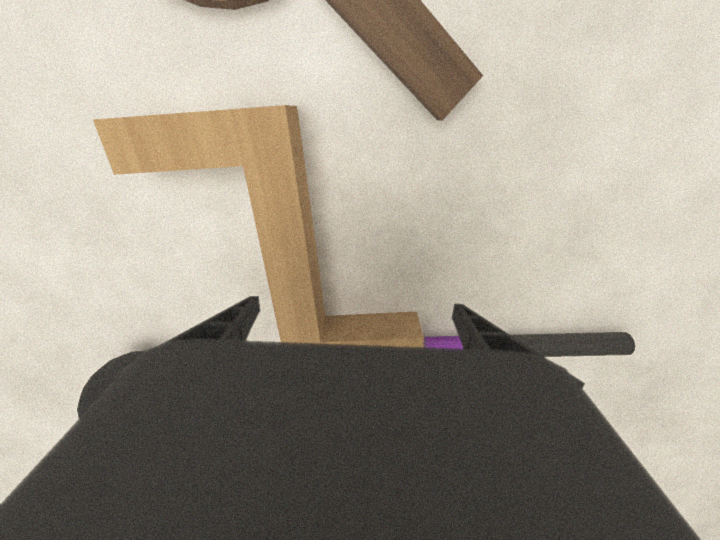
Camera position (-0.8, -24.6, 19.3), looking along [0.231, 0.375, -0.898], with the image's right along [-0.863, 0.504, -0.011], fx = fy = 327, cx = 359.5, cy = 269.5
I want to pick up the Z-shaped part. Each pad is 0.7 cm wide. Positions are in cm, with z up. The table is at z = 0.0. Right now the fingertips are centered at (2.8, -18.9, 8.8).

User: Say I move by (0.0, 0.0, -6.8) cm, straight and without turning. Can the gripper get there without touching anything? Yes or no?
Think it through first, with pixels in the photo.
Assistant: Path of the gripper's tip: (356, 307) to (359, 241)
Height above the table: 8.8 cm to 2.0 cm
After 5.9 cm, a finger hits the Z-shaped part at (290, 250).
Answer: No
